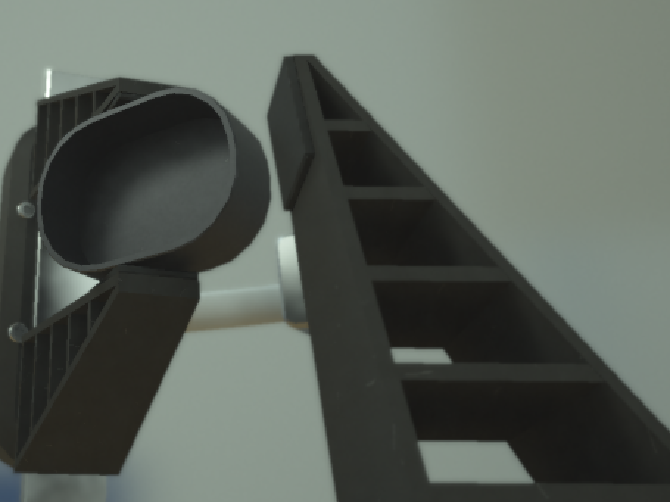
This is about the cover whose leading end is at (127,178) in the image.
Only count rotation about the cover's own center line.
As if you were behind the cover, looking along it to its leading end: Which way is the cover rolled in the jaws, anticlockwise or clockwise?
clockwise
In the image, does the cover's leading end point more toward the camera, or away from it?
toward
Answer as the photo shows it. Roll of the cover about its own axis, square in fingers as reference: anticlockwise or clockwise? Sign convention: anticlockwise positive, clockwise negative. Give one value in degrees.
5
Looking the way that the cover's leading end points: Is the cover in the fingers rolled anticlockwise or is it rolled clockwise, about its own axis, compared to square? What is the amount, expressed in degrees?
clockwise, 5°
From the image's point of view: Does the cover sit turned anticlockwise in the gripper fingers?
yes
